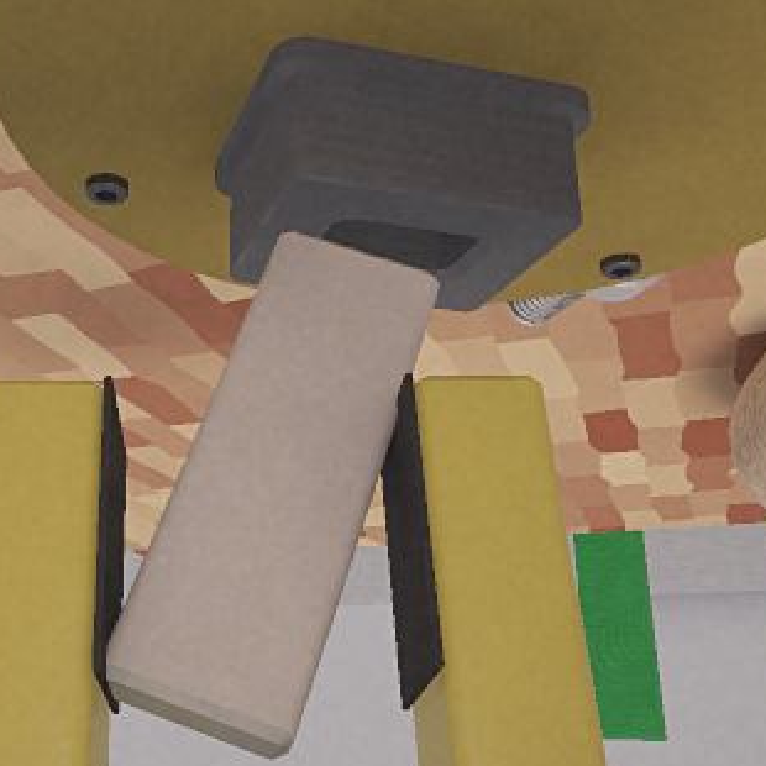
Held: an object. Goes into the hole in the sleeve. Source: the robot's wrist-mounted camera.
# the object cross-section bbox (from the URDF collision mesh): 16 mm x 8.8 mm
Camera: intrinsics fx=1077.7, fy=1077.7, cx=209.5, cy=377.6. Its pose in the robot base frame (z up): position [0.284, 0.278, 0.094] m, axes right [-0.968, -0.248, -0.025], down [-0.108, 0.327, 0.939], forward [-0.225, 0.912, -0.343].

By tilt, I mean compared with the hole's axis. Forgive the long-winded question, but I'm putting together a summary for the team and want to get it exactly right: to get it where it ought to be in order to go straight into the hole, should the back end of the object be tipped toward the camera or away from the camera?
Away

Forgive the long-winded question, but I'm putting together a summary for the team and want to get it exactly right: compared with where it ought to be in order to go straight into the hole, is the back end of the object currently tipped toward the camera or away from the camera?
Toward

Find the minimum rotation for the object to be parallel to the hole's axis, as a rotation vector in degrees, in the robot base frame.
[-4, -21, 0]

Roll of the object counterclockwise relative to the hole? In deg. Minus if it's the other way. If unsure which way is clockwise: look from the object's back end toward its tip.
14.9

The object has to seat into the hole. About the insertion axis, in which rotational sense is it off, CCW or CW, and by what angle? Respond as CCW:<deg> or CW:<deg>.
CCW:14.9

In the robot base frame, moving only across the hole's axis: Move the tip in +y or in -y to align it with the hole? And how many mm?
+y, 13 mm

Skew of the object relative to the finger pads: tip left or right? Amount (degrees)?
Right, 20.9°

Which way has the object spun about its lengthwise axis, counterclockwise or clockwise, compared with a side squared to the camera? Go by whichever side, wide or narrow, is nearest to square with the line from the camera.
Counterclockwise

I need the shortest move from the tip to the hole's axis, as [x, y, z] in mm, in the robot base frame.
[-10.3, 13.3, 0.0]

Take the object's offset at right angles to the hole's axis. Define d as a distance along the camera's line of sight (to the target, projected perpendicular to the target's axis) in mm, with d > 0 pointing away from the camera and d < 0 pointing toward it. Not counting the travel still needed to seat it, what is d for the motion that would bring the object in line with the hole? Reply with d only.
16

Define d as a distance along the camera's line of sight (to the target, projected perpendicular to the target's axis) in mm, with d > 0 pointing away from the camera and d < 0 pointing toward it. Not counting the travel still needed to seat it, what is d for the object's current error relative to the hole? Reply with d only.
-16

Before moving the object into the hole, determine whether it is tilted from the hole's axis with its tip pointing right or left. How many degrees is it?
Right, 17.2°

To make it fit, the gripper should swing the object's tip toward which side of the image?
Left

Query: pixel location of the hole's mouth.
(395, 253)

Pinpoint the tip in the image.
(356, 272)

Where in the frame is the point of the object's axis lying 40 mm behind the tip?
(215, 655)

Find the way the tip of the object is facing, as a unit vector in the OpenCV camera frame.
[0.35, -0.82, 0.46]

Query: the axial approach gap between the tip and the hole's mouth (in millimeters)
10 mm

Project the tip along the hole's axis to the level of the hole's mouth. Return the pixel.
(354, 183)

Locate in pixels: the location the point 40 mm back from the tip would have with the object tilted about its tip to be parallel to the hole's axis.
(366, 698)

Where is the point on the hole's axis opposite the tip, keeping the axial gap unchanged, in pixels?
(398, 334)

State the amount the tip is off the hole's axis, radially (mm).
17 mm
